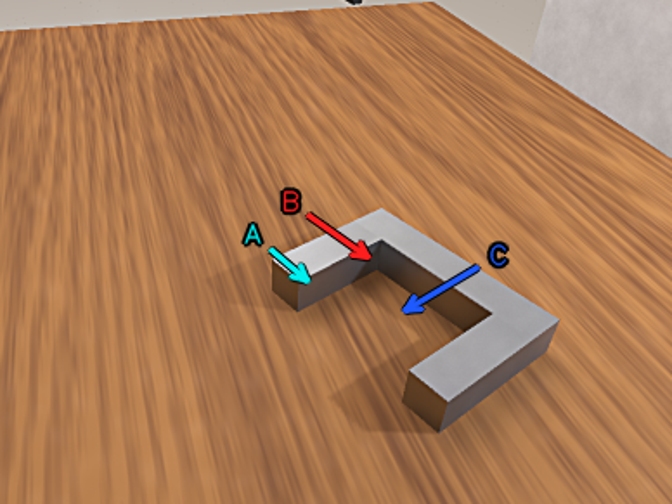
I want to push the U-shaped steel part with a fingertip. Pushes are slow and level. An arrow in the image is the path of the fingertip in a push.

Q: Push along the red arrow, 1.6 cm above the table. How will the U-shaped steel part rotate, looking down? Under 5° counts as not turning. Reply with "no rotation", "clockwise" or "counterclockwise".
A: no rotation
